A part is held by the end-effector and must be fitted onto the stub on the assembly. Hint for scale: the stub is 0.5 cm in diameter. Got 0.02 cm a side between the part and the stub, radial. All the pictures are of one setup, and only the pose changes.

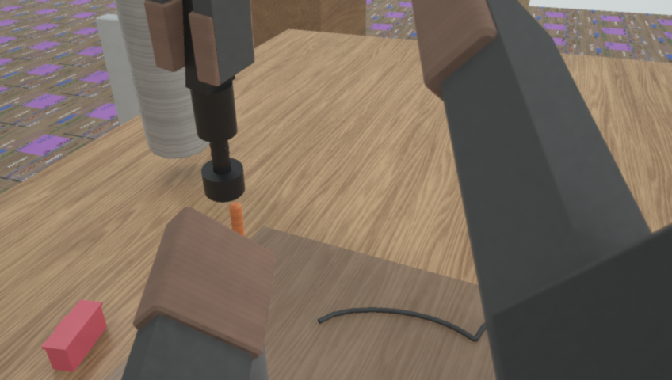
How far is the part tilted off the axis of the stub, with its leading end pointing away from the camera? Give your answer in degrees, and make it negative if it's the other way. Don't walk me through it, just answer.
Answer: 9
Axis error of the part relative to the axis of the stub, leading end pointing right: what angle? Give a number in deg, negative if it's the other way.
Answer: 0
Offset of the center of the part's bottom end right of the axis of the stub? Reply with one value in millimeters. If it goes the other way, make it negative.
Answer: -3.2
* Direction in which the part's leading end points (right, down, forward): [-0.03, 0.77, 0.63]

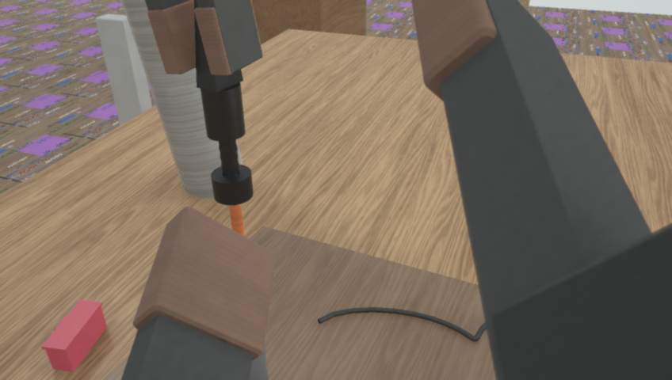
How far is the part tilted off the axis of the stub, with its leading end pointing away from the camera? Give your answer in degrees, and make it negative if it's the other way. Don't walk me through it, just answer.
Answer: 0
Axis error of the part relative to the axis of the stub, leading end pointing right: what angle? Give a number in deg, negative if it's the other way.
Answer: 0
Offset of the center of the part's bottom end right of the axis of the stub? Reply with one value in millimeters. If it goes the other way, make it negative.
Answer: 0.0
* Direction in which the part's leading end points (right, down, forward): [0.01, 0.86, 0.51]

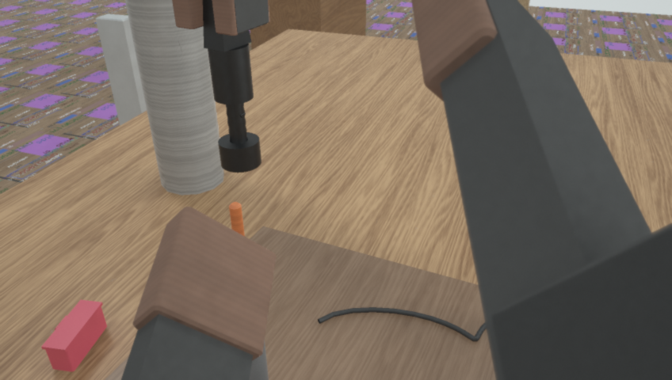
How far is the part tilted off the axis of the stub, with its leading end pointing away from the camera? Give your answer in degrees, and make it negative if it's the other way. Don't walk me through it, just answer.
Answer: -1
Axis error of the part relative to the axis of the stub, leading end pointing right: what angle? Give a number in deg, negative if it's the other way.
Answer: 0
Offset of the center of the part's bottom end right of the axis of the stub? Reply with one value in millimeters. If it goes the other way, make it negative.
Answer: 4.5
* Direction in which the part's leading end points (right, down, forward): [0.01, 0.87, 0.50]

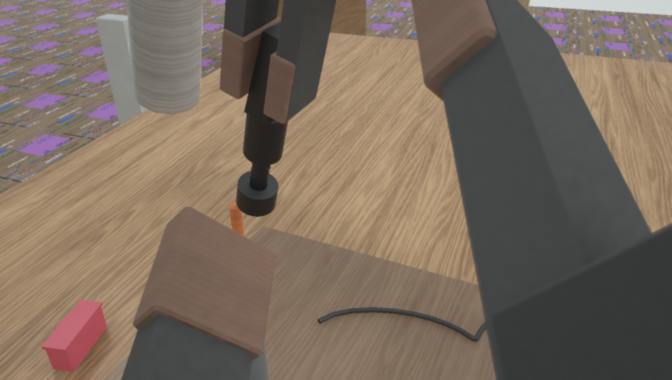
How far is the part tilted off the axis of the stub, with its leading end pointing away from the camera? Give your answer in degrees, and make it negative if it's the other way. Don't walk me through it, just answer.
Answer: 17
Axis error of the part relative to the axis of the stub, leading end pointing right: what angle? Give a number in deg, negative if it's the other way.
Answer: -9
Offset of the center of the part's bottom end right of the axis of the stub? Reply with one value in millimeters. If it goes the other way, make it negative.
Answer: 8.5
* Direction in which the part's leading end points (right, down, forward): [-0.19, 0.69, 0.70]

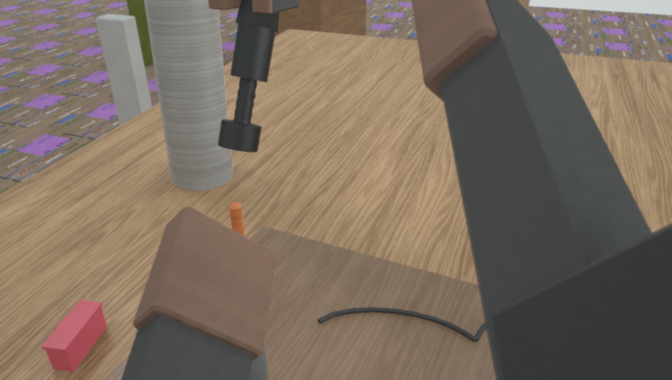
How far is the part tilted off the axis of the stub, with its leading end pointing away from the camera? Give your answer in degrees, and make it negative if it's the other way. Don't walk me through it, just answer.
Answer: -18
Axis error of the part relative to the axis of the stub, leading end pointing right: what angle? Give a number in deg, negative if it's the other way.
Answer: -15
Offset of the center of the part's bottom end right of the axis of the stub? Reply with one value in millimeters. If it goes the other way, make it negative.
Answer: 3.7
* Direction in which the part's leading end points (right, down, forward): [-0.19, 0.97, 0.16]

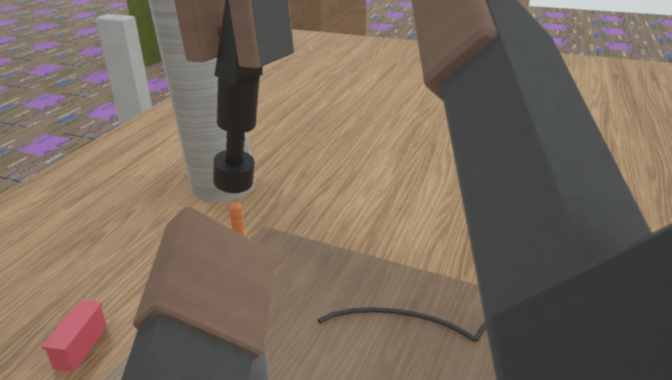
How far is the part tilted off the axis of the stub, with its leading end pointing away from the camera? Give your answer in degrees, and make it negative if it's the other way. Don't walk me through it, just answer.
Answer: 9
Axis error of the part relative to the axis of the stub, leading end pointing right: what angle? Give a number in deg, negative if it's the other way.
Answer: -8
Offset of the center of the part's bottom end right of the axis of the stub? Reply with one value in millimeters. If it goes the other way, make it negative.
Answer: 0.4
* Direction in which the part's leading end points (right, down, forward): [-0.16, 0.79, 0.60]

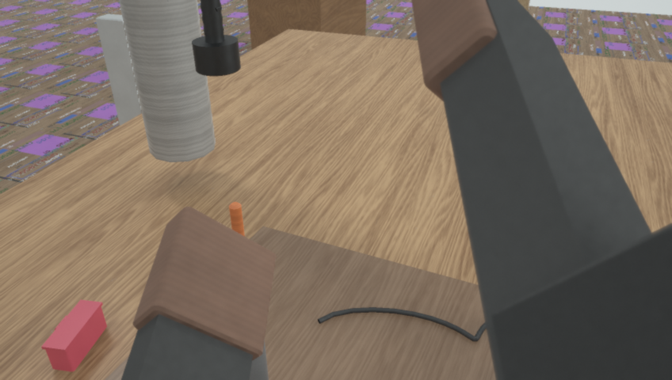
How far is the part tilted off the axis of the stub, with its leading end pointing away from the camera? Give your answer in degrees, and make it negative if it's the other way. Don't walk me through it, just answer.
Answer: 0
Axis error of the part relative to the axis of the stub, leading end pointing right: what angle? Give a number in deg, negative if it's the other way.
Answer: 0
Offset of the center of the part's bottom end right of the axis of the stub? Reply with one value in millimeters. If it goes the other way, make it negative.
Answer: 0.0
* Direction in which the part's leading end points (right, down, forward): [0.01, 0.86, 0.51]

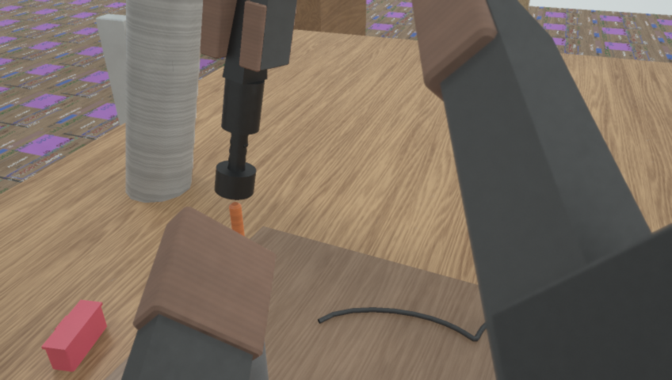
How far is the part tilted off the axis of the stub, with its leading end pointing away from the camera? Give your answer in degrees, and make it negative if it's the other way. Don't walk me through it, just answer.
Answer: -2
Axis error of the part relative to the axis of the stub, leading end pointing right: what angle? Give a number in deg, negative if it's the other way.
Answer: -11
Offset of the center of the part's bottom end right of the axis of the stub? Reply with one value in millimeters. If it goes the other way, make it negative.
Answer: 0.3
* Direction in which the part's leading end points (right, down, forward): [-0.17, 0.89, 0.43]
